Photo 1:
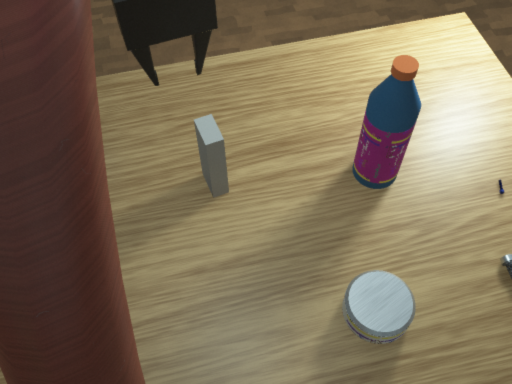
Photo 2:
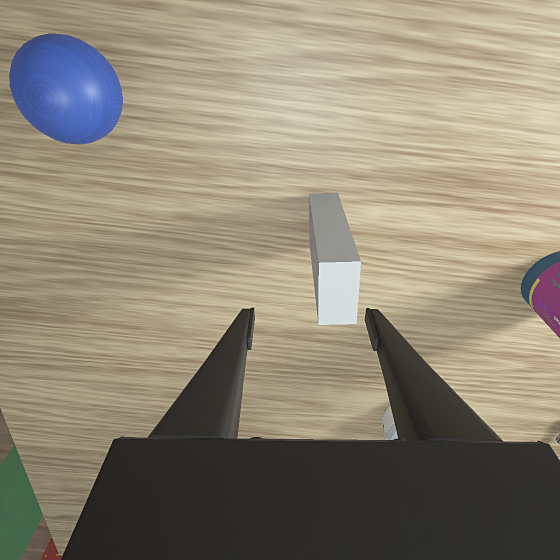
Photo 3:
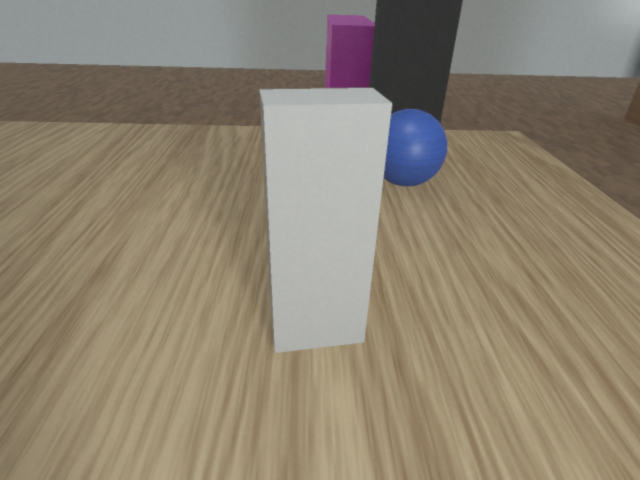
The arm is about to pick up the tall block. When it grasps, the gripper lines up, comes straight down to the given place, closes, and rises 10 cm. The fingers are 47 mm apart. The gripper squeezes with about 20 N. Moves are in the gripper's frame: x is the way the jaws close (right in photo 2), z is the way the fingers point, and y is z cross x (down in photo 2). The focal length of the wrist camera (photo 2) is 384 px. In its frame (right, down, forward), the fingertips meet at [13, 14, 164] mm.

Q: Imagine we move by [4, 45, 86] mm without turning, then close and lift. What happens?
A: A finger hits the tall block on the way in.

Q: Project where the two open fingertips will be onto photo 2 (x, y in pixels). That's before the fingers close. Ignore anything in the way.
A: [272, 290] and [342, 291]

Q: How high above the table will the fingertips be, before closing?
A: 101 mm
